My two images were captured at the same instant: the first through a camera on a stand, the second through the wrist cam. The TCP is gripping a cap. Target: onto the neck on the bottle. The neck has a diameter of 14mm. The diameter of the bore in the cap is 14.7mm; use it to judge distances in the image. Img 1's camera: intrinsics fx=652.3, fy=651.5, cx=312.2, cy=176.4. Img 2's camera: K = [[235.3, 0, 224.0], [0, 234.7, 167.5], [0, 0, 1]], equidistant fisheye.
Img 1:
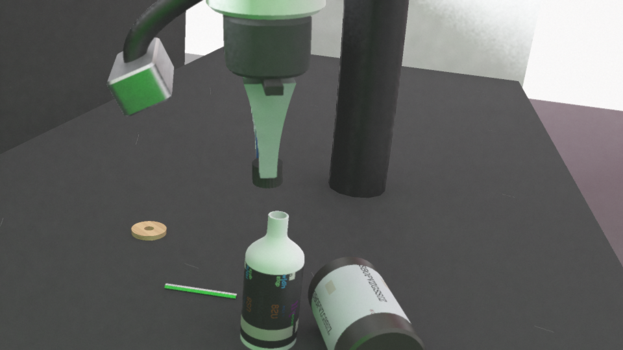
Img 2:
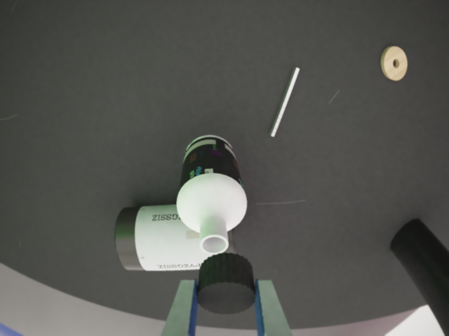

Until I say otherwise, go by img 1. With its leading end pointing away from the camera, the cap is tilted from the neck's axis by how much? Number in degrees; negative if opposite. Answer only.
5
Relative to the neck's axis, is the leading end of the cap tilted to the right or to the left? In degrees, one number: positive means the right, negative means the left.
4
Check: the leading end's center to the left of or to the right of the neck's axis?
Left
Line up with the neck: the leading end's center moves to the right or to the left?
Right
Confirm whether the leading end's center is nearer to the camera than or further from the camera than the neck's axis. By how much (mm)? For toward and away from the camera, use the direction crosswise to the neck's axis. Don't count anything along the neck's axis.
Further, 2.5 mm
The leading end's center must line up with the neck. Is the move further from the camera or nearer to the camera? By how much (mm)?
Nearer, 2.5 mm
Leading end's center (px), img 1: [267, 181]
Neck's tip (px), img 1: [278, 215]
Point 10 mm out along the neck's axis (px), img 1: [279, 201]
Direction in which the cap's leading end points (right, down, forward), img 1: [-0.03, 0.90, 0.44]
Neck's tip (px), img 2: [214, 245]
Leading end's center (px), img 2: [226, 271]
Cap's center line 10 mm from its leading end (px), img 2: [226, 290]
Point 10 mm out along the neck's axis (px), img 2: [215, 260]
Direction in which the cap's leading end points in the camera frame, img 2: [0.00, -0.39, 0.92]
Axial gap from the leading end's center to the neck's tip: 23.0 mm
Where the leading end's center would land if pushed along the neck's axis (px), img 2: [222, 231]
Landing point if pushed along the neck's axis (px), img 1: [265, 212]
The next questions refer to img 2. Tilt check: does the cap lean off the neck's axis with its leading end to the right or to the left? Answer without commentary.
Right
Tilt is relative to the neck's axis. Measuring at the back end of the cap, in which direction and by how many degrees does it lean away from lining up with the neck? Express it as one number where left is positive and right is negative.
+4°
